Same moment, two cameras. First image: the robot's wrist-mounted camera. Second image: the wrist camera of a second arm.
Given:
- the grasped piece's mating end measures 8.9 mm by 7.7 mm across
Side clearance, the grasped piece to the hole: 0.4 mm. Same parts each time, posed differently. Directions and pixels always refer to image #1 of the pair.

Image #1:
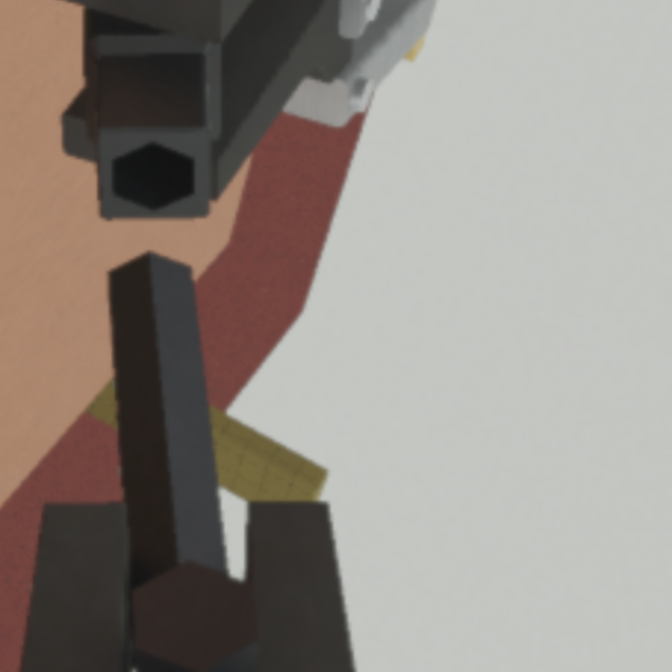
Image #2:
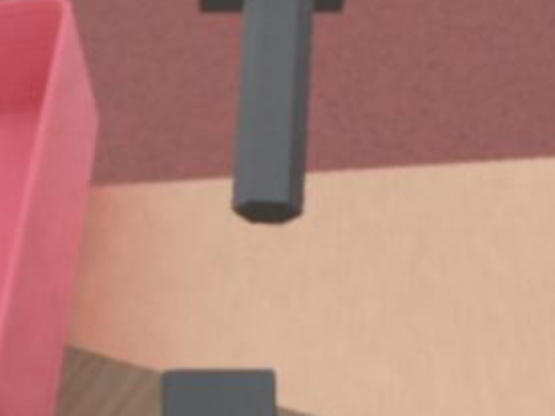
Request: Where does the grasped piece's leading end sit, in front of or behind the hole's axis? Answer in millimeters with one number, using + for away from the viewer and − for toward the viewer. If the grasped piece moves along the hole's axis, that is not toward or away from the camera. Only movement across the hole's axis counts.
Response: -6.2
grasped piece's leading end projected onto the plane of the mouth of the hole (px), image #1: [148, 131]
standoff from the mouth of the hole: 20.7 mm

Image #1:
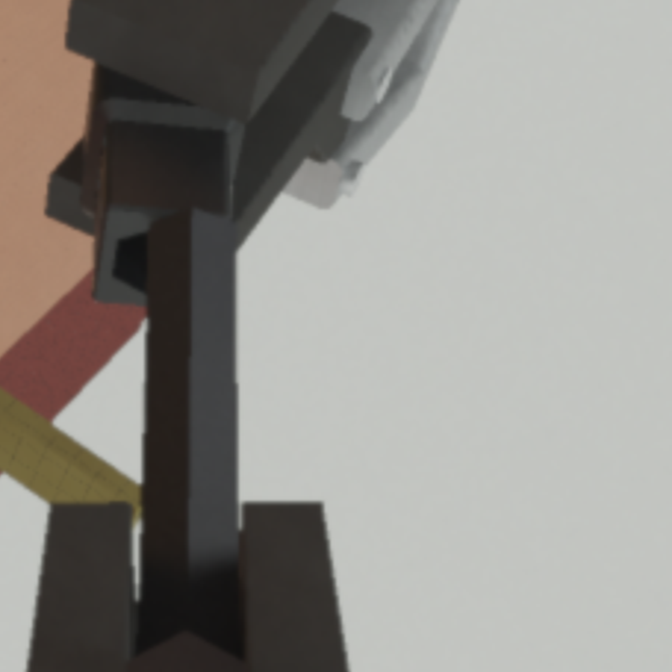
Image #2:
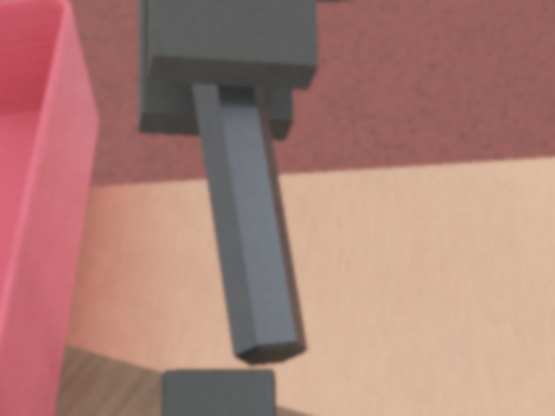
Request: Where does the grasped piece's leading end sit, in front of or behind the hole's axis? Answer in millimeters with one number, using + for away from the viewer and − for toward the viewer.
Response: -5.8
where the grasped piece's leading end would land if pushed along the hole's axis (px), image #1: [192, 216]
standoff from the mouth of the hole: 2.2 mm
